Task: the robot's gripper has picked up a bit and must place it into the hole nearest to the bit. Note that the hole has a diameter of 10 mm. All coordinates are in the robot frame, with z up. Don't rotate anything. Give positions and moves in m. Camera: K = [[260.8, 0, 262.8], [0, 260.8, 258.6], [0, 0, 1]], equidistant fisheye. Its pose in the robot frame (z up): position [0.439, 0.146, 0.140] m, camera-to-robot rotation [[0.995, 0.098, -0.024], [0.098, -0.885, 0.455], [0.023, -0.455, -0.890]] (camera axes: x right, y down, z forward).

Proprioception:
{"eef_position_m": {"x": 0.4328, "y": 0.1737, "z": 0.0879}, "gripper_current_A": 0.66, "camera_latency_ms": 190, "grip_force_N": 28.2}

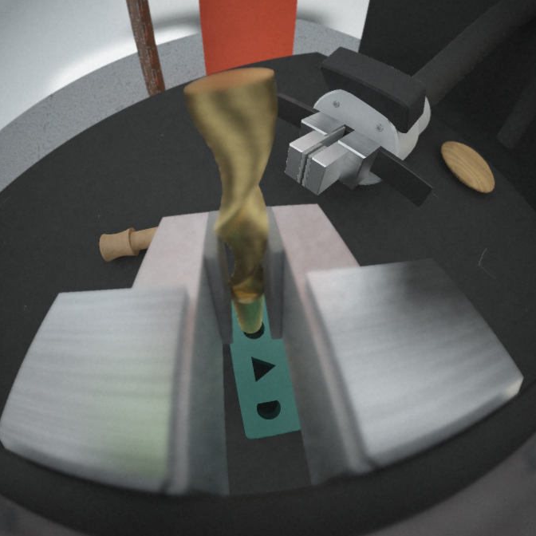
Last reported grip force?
28.2 N

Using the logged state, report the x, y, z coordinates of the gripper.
{"x": 0.4328, "y": 0.1737, "z": 0.0879}

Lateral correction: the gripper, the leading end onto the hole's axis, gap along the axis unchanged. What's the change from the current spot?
{"x": 0.0009, "y": 0.0018, "z": 0.0000}
